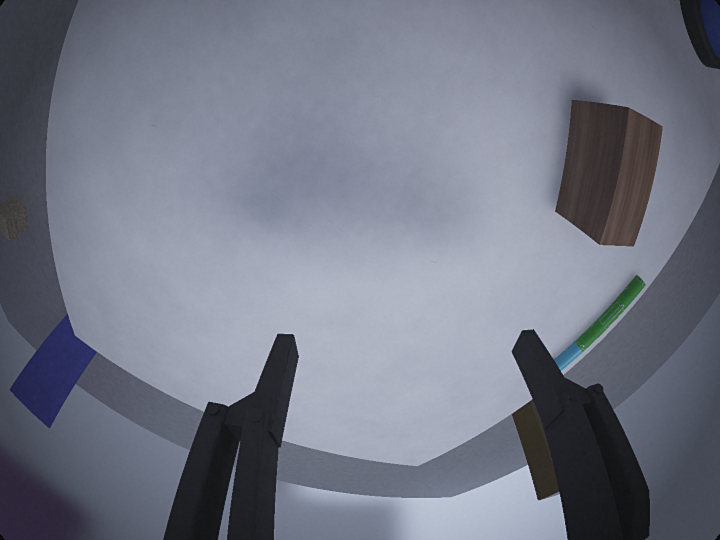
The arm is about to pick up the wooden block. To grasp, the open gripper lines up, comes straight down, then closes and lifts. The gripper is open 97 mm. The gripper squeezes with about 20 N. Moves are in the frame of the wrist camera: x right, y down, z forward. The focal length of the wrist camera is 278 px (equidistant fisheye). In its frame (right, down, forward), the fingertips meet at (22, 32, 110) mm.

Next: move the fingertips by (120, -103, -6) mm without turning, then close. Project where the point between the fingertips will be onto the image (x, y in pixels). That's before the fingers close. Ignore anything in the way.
(606, 146)

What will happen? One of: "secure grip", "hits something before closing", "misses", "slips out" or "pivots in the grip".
secure grip

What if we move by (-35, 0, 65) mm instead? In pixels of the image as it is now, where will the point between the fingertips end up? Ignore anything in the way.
(340, 320)

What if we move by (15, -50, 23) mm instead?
(435, 233)
